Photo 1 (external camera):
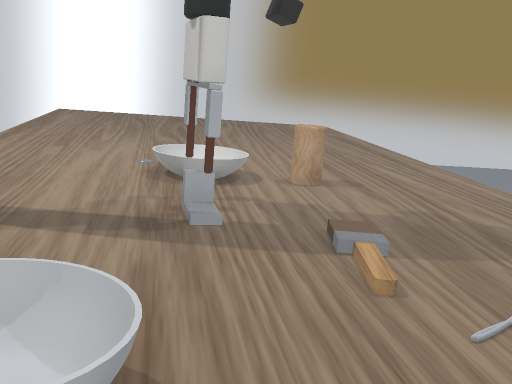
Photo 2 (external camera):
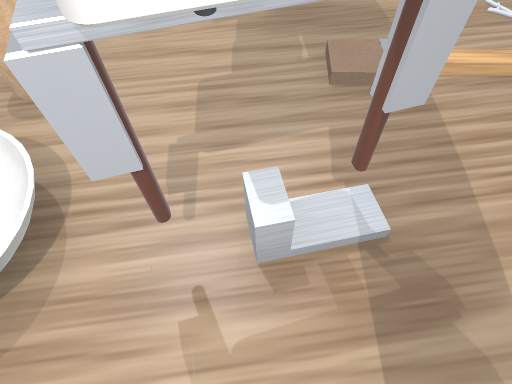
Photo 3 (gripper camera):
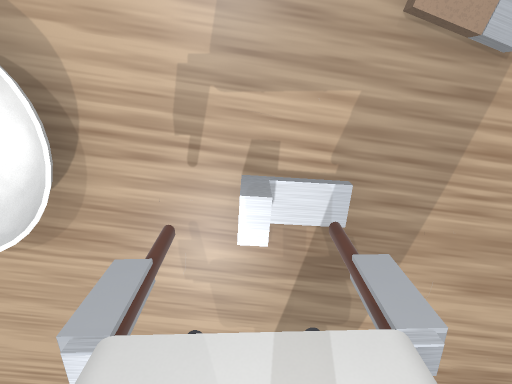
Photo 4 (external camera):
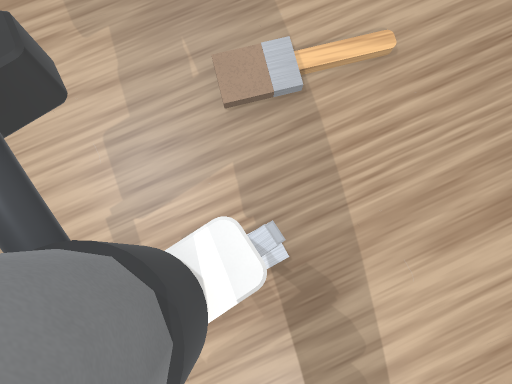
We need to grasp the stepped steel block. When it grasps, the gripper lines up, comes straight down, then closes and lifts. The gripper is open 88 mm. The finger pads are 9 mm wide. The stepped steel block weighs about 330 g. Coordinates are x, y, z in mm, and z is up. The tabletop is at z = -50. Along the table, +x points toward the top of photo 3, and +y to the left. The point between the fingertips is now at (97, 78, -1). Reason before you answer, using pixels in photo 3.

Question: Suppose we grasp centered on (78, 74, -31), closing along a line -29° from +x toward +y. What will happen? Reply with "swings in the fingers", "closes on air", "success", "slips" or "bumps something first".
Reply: Open fingertips: (228, 281) and (290, 181)
Their height above the table: 19 mm
Way in: clear.
The fingers overlap it by 23 mm from their tips.
They meet a corner or a slope.
That's too steep for friction to hold.
Answer: slips
